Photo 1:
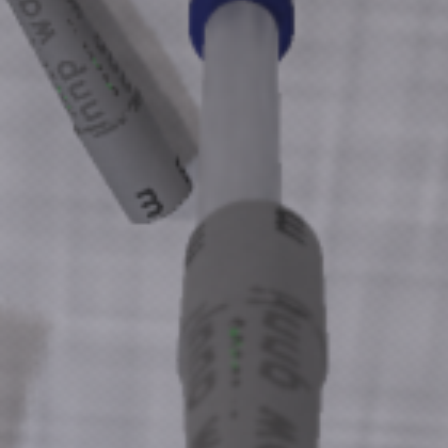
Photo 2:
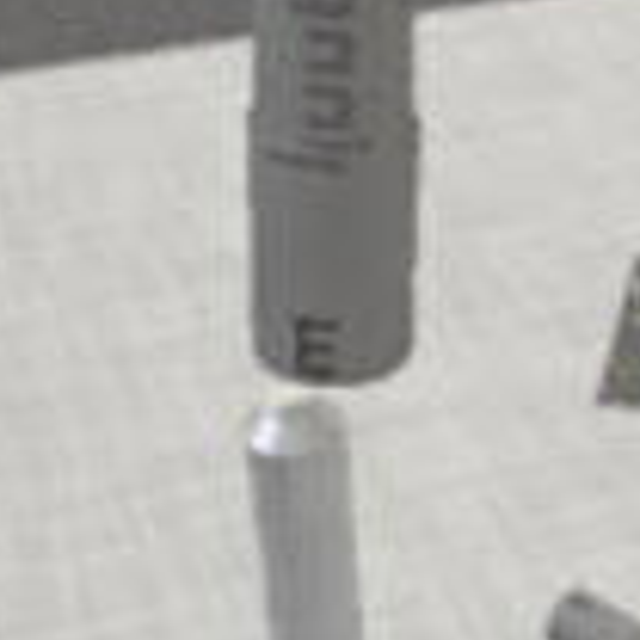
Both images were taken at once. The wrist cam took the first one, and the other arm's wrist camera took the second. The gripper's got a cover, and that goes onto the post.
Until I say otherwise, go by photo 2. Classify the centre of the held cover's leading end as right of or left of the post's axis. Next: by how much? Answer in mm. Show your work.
Leading end at [332, 348], post at [292, 404]
Gap along the axis ≈ 5.3 mm
Pushed straight on, it lands at [337, 403]
Its miss has a component of 44.4 px right
Scale that way ≈ 12.38 px/mm
Offset = 44.4 / 12.38 = 3.6 mm
Final answer: Right, 3.6 mm
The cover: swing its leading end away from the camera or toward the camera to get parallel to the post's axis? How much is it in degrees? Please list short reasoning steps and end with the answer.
If it were straight, the cover would be seen about 58° from end-on
It's seen about 60° from end-on
Its back end leans 60 - 58 = 2° away from the camera, so its leading end points toward the camera
Final answer: Away, 2°
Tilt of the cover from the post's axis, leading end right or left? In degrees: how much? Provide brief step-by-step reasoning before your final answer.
Leading end at [332, 348]
20 mm back along its center line: [334, 110]
If it were straight, that would be at [313, 114]
The difference has a component of 21.0 px right
At about 13.88 px/mm, that's 21.0 / 13.88 = 1.5 mm
Its back end leans asin(1.5 / 20) = 4° that way, so its leading end points left
Final answer: Left, 4°
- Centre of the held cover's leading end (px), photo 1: [253, 262]
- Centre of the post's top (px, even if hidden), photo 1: [238, 265]
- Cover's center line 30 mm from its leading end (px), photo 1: [252, 426]
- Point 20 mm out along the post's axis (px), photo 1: [237, 381]
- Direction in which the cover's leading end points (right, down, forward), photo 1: [0.01, -0.59, 0.81]
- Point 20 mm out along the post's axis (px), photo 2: [270, 181]
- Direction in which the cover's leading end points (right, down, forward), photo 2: [-0.06, 0.84, 0.54]
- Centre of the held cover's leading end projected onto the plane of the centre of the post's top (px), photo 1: [253, 234]
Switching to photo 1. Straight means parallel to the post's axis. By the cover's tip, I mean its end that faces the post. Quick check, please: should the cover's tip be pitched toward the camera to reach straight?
Yes
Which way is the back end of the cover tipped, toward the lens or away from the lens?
Toward the lens
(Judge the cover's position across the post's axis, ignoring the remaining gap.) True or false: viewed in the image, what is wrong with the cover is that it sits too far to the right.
True
